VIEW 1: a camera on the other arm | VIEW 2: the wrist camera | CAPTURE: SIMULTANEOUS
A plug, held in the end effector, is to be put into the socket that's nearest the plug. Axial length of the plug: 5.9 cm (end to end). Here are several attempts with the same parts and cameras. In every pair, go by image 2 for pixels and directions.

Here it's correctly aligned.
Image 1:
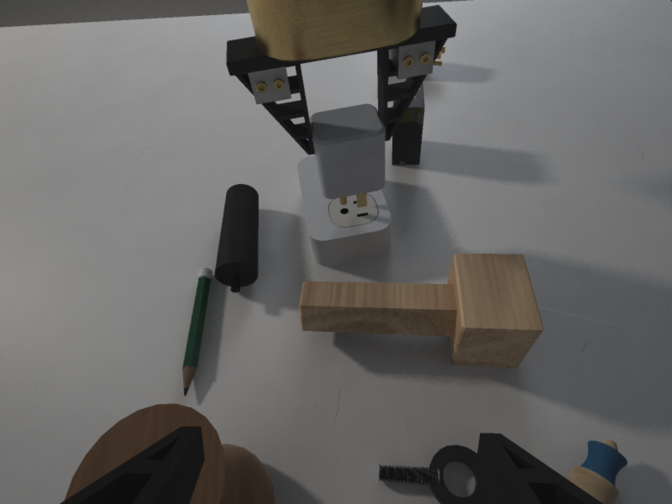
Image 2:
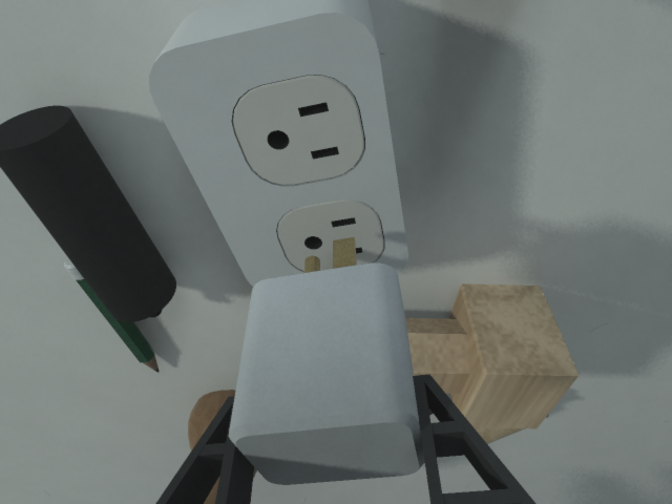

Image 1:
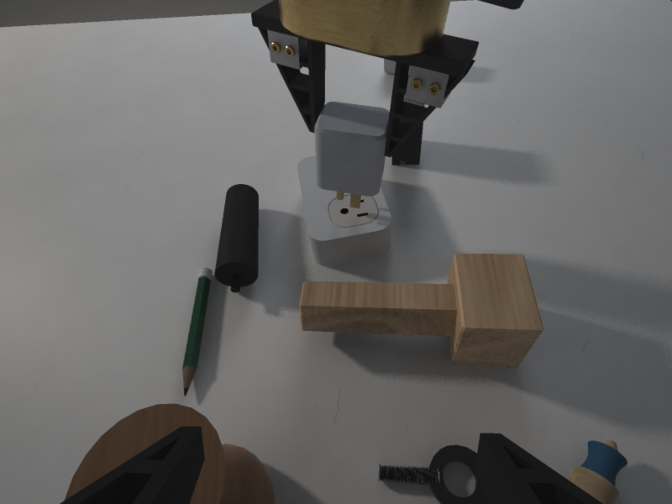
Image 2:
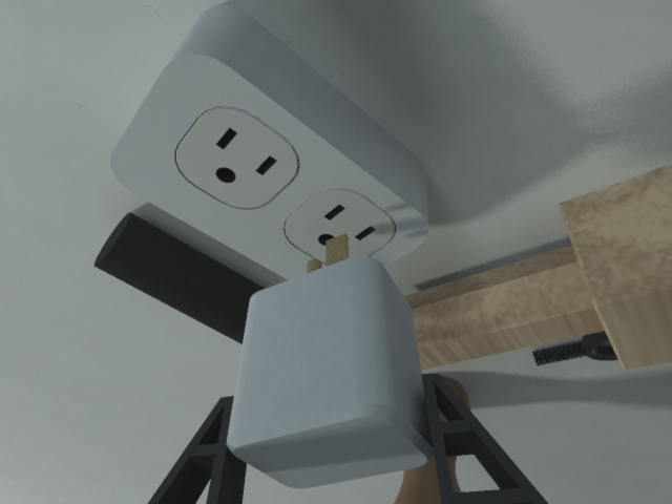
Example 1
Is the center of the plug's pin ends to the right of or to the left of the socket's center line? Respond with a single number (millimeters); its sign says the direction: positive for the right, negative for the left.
-1.4

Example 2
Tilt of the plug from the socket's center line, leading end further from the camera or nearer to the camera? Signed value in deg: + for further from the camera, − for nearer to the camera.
+5

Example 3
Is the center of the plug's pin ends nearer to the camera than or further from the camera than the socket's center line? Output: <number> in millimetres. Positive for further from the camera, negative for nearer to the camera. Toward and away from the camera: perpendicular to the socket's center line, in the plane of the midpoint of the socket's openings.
+1.6
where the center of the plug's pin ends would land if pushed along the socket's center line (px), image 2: (334,234)
